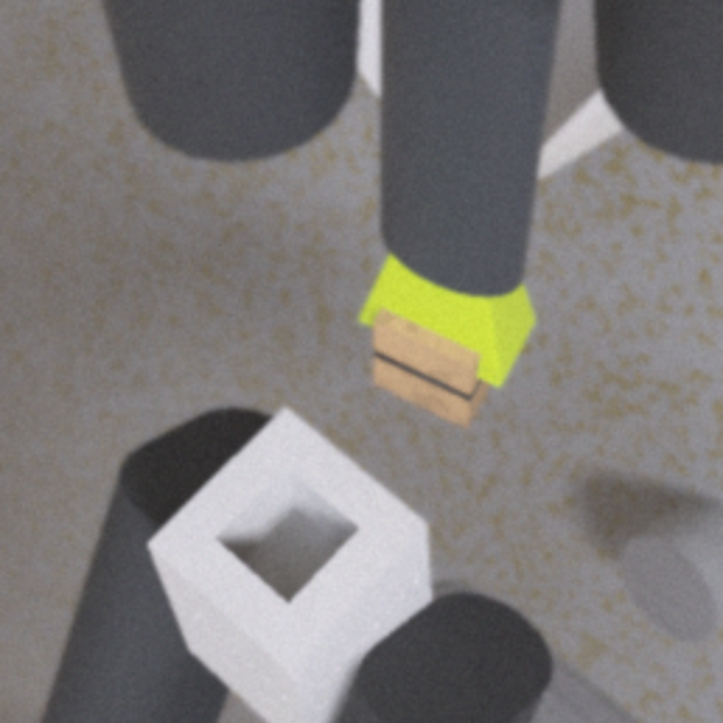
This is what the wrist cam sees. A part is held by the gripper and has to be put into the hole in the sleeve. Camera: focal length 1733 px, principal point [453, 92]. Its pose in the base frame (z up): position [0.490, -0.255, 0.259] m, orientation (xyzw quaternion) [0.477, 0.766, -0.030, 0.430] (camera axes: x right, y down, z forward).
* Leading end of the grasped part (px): [444, 366]
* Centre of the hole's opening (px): [287, 533]
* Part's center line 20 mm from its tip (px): [452, 234]
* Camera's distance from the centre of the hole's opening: 13.9 cm
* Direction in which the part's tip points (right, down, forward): [-0.03, 0.56, 0.83]
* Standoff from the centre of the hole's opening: 11 mm
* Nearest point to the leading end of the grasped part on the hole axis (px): [274, 475]
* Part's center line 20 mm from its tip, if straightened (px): [439, 223]
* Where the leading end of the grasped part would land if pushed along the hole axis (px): [446, 428]
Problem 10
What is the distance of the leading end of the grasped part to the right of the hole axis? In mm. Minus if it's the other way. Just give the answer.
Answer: 13
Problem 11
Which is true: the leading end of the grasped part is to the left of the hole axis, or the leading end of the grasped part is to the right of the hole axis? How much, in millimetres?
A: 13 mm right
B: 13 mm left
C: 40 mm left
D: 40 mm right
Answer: A
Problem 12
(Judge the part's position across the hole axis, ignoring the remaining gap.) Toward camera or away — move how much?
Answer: 7 mm toward the camera.
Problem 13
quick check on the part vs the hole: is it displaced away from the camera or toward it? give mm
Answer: away from the camera, 7 mm
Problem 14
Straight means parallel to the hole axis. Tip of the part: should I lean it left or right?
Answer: Right.
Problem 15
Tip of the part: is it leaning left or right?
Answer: Left.
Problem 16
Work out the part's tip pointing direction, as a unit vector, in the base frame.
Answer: [0.95, -0.09, -0.29]
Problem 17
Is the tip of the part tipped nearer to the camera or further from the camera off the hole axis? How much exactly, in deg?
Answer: 3° further
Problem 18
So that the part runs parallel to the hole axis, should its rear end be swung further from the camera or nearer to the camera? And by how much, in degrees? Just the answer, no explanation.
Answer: 3° further
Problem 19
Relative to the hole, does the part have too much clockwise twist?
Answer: No.
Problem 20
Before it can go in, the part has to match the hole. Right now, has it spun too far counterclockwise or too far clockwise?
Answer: counterclockwise
